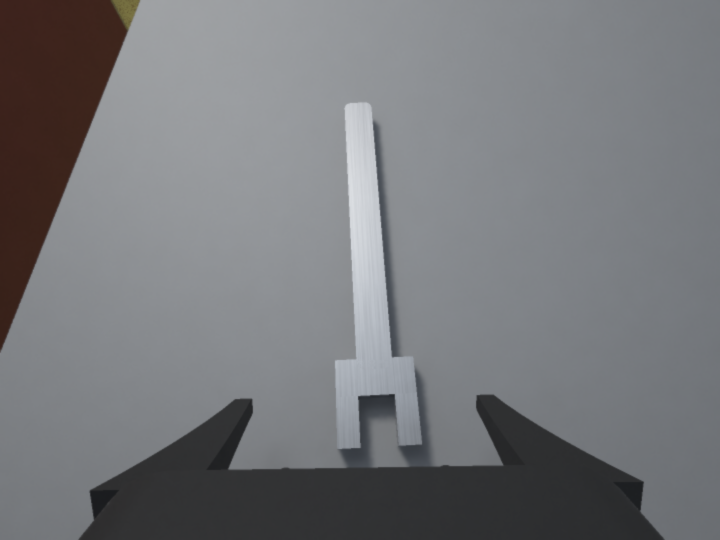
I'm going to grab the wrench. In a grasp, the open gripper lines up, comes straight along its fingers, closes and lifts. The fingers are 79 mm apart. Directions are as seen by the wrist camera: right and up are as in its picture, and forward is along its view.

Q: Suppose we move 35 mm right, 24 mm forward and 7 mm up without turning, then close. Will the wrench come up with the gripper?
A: No.

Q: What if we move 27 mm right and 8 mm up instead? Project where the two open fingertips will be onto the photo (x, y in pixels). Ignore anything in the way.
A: (328, 381) and (552, 377)

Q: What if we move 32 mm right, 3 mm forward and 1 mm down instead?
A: (342, 403) and (561, 400)

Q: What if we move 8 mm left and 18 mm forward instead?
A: (244, 390) and (443, 387)

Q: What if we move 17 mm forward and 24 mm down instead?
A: (263, 453) and (464, 450)
